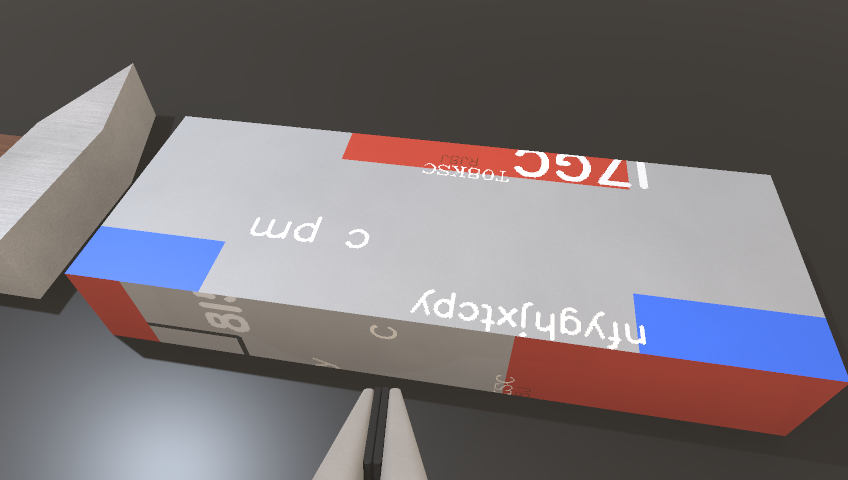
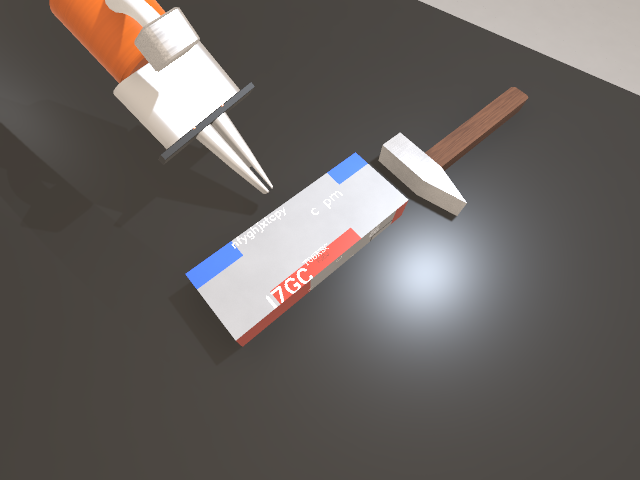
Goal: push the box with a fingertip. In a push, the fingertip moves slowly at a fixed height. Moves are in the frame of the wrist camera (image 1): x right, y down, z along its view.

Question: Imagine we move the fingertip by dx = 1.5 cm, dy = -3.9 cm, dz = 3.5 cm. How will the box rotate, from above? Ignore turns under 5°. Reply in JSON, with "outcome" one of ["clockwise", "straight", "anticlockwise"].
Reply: {"outcome": "straight"}

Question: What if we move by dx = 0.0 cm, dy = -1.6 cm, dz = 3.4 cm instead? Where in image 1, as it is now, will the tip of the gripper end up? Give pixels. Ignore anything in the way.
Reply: [391, 322]
